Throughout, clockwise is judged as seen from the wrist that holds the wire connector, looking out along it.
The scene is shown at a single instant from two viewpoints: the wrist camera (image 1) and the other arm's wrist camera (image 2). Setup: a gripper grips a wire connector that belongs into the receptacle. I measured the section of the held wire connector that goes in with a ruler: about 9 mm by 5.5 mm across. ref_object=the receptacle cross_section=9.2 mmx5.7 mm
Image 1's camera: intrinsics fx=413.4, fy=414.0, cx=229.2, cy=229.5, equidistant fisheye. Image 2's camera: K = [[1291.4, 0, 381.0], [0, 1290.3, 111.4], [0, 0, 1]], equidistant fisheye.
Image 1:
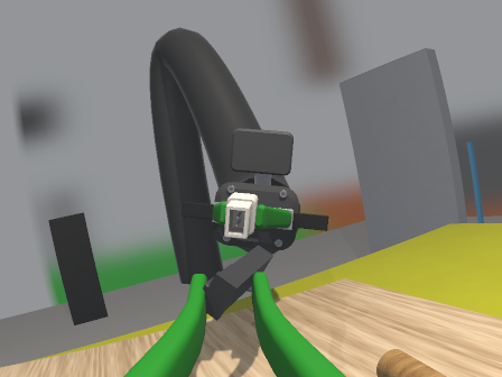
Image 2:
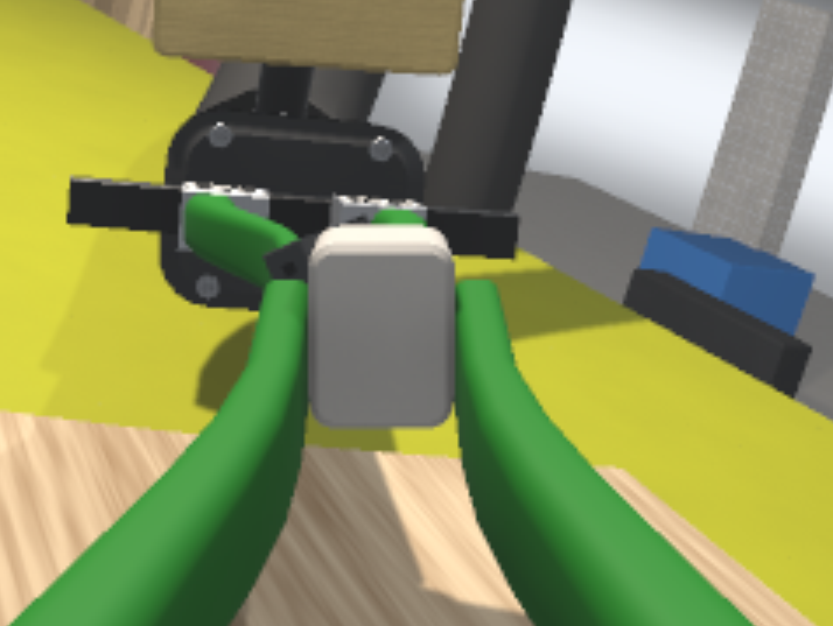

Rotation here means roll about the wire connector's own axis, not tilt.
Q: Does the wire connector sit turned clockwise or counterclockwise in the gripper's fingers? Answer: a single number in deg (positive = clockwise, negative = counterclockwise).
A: 30
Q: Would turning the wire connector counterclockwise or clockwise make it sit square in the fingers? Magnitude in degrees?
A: 30° counterclockwise
